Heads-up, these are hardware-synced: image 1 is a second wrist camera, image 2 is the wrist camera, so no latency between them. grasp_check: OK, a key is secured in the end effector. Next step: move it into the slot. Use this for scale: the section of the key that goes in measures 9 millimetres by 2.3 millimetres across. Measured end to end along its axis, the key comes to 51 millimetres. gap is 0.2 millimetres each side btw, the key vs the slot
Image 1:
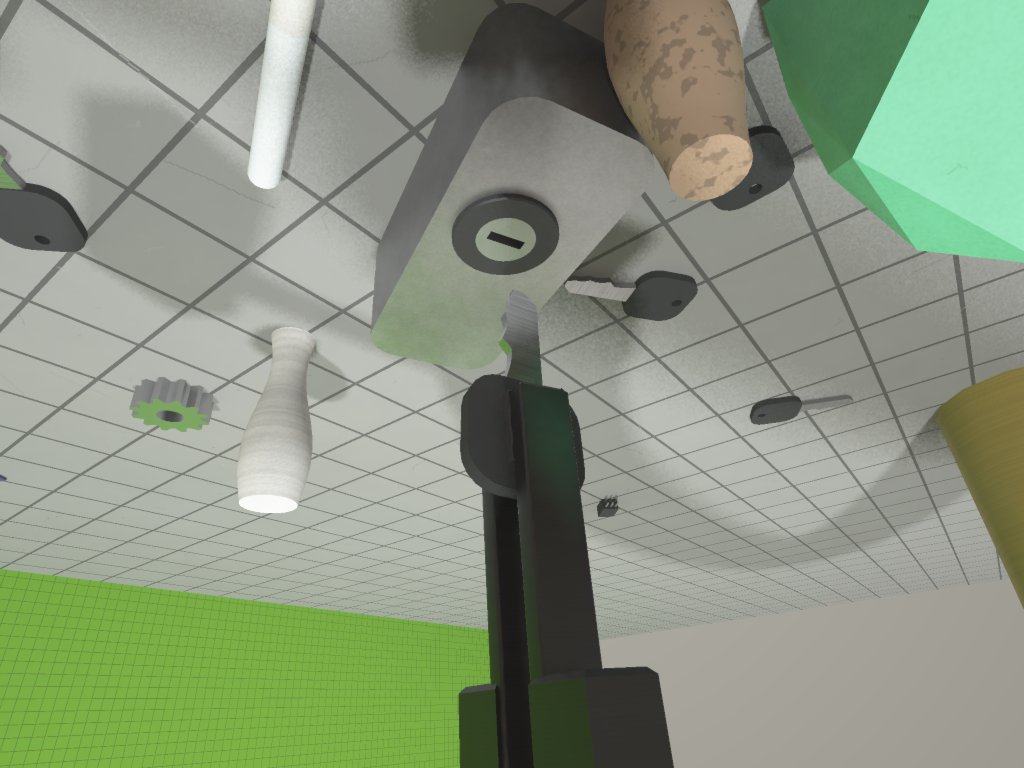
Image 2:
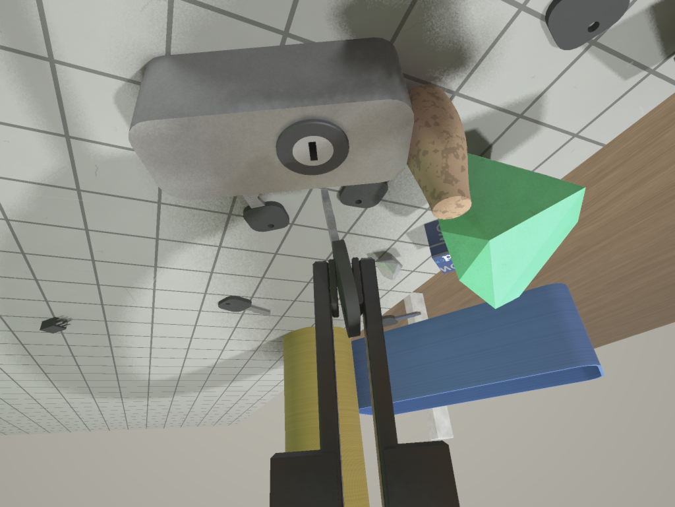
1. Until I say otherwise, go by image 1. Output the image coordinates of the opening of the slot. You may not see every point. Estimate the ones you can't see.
(505,240)
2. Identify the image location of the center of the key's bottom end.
(516,294)
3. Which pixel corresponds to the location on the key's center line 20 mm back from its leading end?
(519,361)
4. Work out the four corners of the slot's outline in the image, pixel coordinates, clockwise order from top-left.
(491,230), (525,242), (519,249), (486,238)
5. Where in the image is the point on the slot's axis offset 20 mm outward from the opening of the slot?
(510,304)
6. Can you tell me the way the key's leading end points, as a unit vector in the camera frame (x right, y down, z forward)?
[-0.03, -0.79, 0.61]
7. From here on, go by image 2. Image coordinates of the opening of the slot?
(313,151)
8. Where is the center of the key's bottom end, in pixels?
(324,191)
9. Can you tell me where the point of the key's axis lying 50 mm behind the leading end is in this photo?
(354,325)
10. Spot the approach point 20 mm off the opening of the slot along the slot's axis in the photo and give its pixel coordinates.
(316,194)
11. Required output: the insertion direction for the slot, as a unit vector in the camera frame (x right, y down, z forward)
[-0.09, -0.86, 0.50]
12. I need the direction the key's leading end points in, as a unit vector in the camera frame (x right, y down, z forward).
[-0.18, -0.81, 0.56]
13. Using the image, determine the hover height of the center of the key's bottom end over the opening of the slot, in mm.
18.9 mm
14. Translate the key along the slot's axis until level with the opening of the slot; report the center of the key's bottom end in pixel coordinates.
(320,151)
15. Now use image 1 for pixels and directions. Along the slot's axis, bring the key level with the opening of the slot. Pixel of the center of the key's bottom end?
(511,233)
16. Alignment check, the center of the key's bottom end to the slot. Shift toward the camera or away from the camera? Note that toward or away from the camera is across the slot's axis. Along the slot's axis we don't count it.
Away
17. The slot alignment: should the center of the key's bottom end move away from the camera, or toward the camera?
Away
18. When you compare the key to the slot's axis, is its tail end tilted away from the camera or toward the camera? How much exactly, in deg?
Toward, 7.1°
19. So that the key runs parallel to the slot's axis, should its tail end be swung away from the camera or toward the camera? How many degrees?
Away, 7.1°
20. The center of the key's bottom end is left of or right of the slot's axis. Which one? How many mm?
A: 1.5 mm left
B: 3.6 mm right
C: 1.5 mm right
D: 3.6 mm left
C
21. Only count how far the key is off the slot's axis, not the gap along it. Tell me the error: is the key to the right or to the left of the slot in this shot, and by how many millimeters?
To the right, 1.5 millimeters
